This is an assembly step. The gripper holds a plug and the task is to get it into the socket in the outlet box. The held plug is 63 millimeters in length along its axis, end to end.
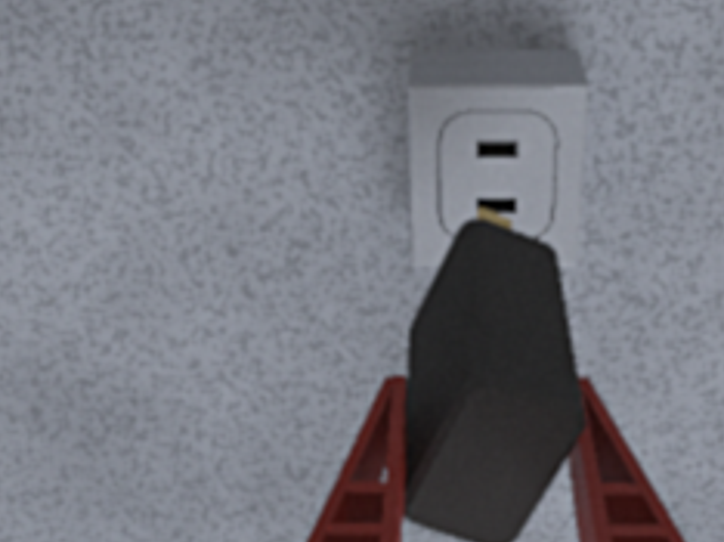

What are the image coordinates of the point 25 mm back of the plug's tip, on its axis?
[482, 317]
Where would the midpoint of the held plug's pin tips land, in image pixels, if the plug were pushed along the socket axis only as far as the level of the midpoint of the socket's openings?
[475, 180]
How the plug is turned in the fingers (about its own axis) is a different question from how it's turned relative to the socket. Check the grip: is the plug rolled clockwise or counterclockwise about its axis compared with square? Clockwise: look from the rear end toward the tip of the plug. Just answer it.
Clockwise
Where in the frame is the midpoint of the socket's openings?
[497, 177]
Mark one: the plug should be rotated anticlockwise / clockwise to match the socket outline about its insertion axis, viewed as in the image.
anticlockwise
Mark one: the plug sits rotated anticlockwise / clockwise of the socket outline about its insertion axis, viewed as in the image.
clockwise
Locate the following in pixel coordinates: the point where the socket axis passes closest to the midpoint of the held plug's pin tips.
[503, 240]
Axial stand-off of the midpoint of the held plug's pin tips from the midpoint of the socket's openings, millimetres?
26.3 mm
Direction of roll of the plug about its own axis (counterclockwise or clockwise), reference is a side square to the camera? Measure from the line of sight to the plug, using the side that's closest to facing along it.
Clockwise
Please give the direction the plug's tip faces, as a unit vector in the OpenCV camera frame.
[0.02, -0.46, 0.89]
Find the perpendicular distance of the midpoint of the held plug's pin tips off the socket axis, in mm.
4.5
